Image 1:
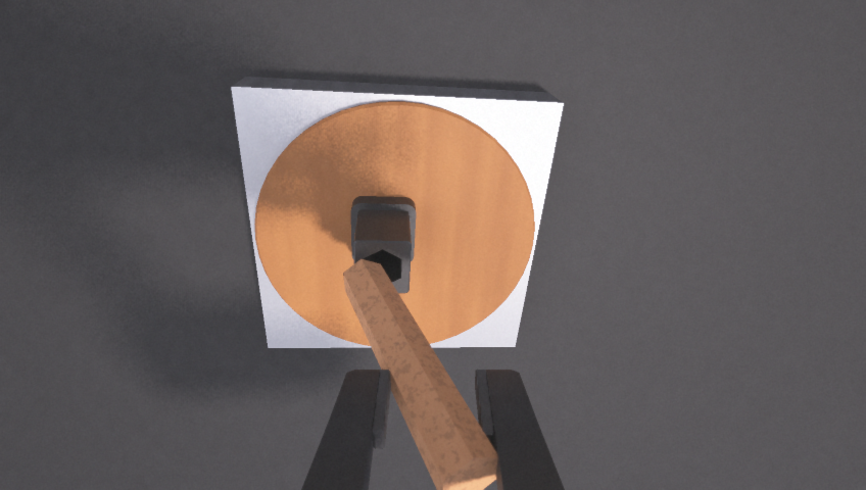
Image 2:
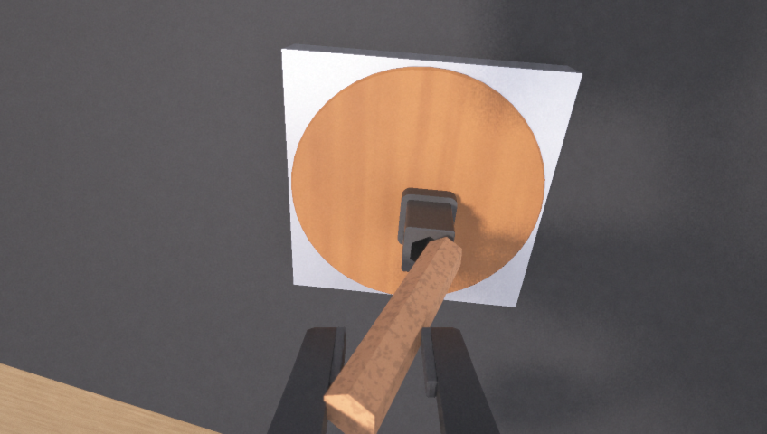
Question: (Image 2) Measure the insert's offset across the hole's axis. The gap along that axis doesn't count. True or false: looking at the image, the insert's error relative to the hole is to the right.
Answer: True
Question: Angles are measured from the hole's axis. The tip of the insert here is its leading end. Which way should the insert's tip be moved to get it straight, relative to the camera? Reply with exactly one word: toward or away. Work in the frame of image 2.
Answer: toward
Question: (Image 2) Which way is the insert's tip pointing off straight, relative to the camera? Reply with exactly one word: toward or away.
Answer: away
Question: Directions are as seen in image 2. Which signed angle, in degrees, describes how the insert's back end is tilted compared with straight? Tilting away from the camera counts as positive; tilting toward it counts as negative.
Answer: -4.3°
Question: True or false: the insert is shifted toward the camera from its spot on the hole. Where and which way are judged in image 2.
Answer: True
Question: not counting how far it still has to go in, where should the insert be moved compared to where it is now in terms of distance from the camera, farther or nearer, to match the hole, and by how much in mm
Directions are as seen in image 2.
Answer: farther, 0.7 mm
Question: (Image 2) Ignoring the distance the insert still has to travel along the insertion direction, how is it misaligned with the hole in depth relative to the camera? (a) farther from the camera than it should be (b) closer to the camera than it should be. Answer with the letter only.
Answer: b
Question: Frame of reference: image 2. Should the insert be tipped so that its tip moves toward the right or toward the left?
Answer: Its tip should move toward the left.
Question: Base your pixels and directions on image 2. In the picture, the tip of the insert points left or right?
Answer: right
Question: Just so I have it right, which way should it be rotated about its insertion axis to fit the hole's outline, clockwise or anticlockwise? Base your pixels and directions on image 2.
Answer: Clockwise
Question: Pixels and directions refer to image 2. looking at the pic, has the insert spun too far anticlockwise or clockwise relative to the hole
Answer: anticlockwise
